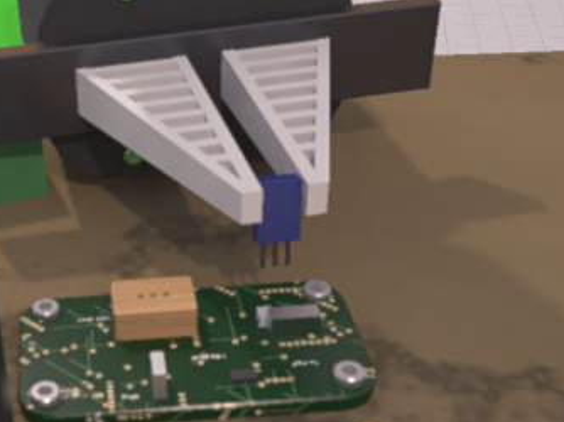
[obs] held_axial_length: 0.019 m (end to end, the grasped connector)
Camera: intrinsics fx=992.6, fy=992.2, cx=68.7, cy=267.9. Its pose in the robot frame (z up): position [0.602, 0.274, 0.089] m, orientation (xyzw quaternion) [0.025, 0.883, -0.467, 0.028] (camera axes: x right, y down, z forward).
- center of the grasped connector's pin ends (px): (275, 266)
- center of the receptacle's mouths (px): (153, 295)
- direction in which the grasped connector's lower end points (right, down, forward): [0.05, 0.91, 0.40]
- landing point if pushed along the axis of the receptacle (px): (273, 294)
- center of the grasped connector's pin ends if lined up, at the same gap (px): (152, 266)

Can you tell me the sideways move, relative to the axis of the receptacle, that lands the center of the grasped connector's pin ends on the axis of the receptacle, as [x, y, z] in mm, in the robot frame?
[24.3, -2.9, 0.0]

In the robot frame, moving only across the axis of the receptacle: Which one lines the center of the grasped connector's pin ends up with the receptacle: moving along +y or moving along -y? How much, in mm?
2.9 mm -y

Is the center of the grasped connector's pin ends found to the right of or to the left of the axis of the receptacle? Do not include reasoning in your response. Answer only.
right

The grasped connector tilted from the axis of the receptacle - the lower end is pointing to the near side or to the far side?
near side

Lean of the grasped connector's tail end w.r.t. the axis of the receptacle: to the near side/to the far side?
far side

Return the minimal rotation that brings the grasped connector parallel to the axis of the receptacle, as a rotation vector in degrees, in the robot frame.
[-11, 1, 0]

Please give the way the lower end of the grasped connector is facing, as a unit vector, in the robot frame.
[0.03, 0.18, -0.98]

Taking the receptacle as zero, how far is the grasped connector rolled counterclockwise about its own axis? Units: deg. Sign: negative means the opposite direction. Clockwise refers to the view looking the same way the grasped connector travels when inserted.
+7
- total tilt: 11°
